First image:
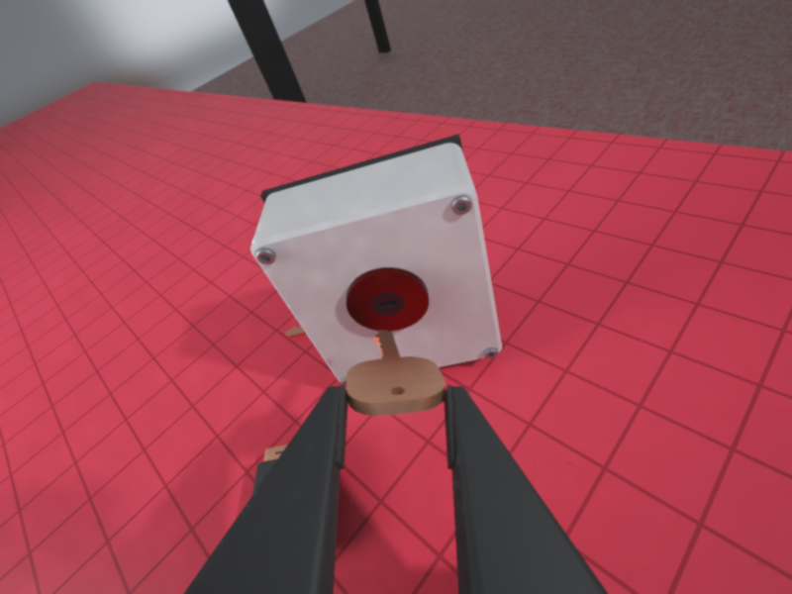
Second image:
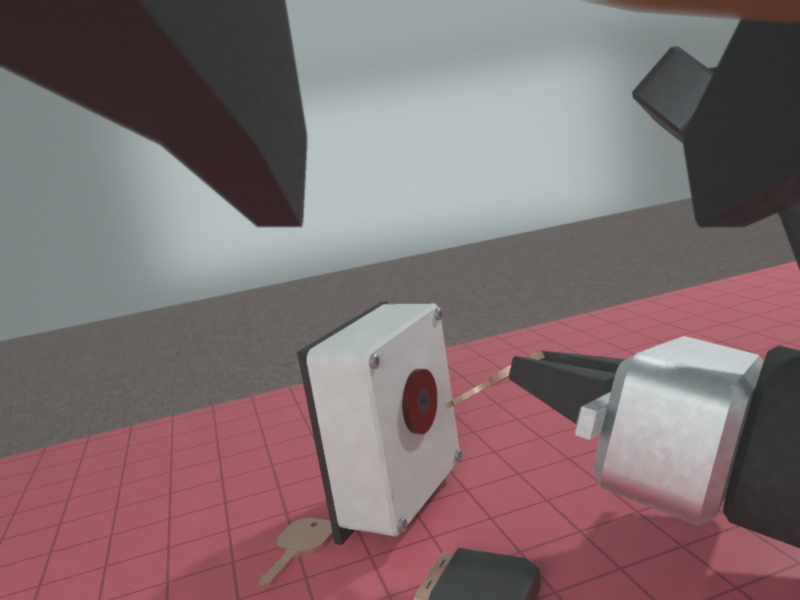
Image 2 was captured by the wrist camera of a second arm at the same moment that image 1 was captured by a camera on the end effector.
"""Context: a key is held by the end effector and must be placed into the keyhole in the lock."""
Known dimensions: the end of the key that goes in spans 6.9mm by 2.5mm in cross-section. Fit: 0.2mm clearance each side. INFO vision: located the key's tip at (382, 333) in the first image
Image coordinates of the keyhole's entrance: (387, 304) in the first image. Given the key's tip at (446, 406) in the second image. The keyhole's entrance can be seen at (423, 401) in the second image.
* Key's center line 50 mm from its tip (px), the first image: (399, 404)
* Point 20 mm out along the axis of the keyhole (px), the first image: (389, 345)
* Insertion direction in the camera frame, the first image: [-0.04, -0.70, 0.71]
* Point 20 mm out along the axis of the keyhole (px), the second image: (461, 403)
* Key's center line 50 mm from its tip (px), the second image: (537, 356)
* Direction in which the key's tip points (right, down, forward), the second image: [-0.79, 0.50, 0.34]
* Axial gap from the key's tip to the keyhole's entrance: 13.1 mm
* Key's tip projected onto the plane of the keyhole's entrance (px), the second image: (421, 405)
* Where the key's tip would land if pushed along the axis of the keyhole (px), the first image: (381, 307)
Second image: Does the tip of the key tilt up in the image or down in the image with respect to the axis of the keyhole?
Down
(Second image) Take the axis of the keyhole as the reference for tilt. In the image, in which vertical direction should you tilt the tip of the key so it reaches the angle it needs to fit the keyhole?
Up
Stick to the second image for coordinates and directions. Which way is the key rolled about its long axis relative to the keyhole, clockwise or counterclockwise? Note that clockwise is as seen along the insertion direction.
Clockwise
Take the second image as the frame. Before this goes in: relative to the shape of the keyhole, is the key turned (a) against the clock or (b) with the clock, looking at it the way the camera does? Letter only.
b
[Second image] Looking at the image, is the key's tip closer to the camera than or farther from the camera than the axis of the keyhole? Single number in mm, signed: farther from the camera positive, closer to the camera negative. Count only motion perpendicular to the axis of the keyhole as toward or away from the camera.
-2.2
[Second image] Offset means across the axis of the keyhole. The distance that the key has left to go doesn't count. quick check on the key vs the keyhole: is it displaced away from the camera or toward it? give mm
toward the camera, 2.2 mm
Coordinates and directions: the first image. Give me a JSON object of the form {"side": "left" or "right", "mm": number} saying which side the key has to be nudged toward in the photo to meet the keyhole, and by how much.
{"side": "right", "mm": 2.5}
